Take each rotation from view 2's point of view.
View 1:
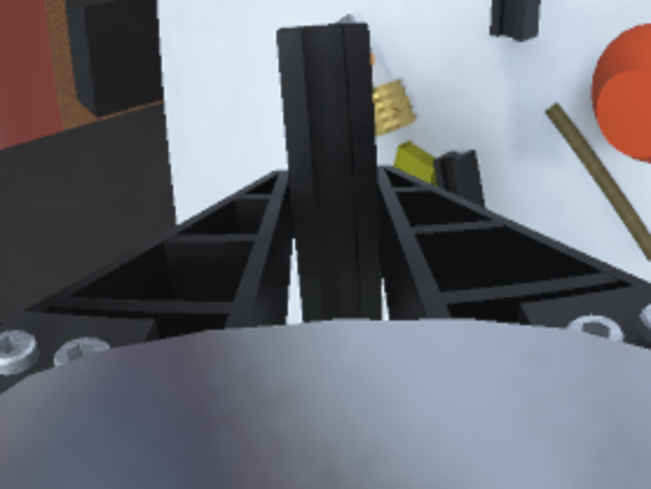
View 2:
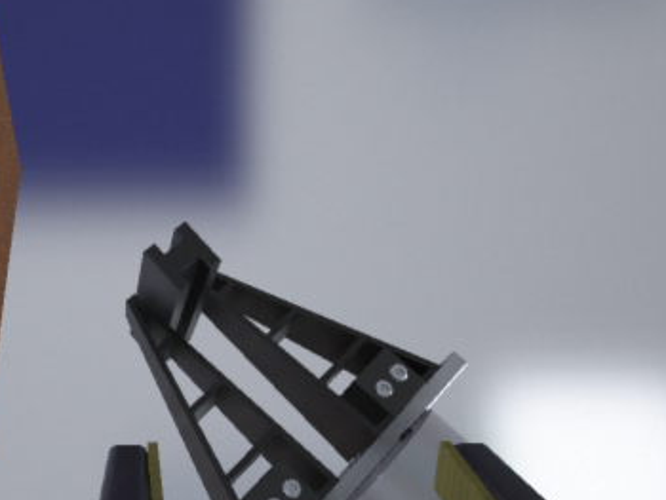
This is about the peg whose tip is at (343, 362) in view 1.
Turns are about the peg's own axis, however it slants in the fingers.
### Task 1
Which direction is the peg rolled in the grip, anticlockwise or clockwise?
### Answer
Clockwise
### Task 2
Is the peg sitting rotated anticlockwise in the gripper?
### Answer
No
